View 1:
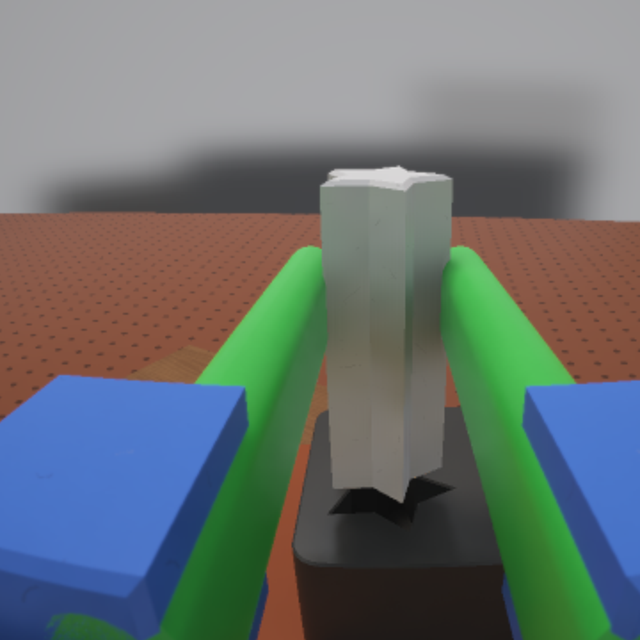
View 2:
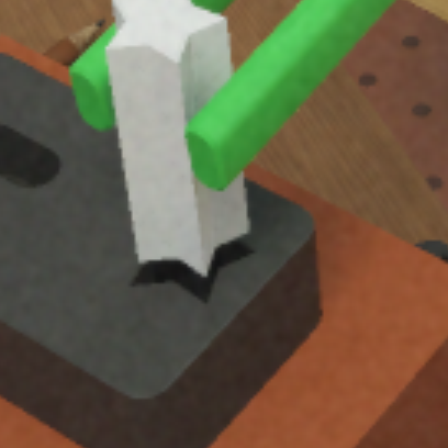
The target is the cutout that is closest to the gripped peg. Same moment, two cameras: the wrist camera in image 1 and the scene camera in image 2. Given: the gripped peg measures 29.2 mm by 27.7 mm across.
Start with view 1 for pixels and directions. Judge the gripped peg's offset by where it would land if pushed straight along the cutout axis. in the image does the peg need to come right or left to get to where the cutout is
right

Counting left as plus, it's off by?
1.0 mm

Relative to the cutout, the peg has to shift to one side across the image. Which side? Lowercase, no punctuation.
right
